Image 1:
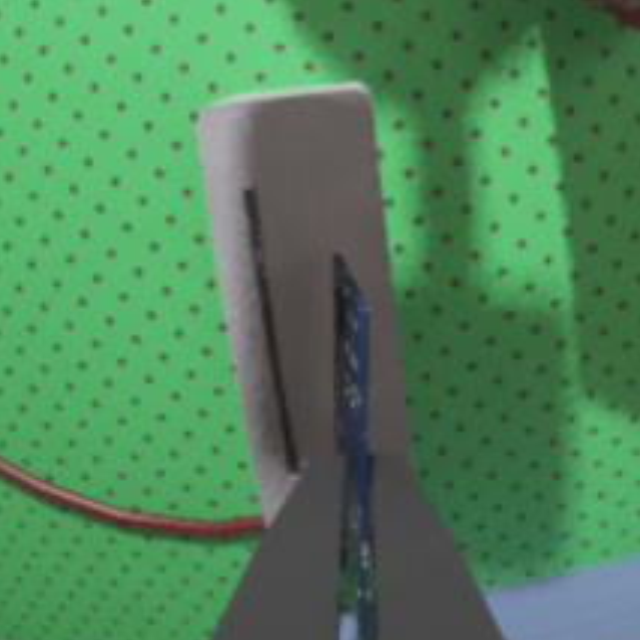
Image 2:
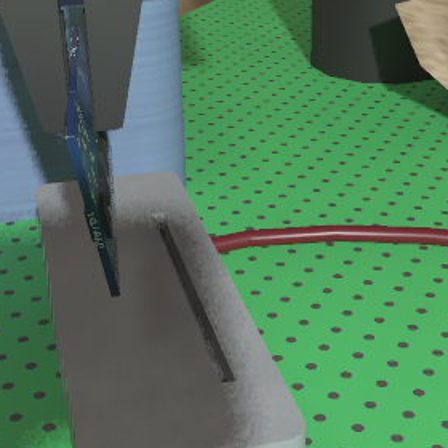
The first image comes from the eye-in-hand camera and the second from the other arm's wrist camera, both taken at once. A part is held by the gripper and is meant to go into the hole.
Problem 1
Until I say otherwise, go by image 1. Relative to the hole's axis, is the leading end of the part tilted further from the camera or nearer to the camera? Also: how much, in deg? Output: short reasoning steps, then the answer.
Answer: Leading end at (337, 412)
30 mm back along its center line: (361, 489)
If it were straight, that would be at (333, 492)
The difference has a component of 4.6 px nearer to the camera
At about 4.44 px/mm, that's 4.6 / 4.44 = 1.0 mm
Its back end leans asin(1.0 / 30) = 2° that way, so its leading end points further from the camera
Answer: 2 deg further

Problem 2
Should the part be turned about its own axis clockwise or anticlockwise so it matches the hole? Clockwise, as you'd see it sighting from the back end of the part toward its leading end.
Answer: anticlockwise

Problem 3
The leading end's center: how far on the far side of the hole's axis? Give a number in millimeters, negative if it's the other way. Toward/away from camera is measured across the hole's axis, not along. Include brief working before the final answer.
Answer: Image 1: leading end at (337, 412), hole at (271, 346)
Image 2: leading end at (111, 212), hole at (188, 284)
Let g be the gap along the axis, d the offset away from image 1's camera, and s the offset to the right in image 1
s ≈ 16.6 mm
In image 1 it looks 10.3 mm out along the axis: 0.42 g + 0.9 d - 0.11 s = 10.3
In image 2 it looks 16.5 mm out along the axis: 0.87 g + 0.49 d + 0.05 s = 16.5
Solving: g = 14.1 mm, d = 6.9 mm
Answer: 6.9
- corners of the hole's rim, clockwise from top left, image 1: (243, 194), (254, 193), (298, 474), (289, 474)
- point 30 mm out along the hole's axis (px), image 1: (253, 407)
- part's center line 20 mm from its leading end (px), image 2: (88, 127)
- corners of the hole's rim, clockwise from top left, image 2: (154, 216), (163, 215), (234, 376), (222, 378)
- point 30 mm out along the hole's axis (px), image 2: (182, 156)
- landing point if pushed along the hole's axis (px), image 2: (116, 269)
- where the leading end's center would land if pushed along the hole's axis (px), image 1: (339, 383)
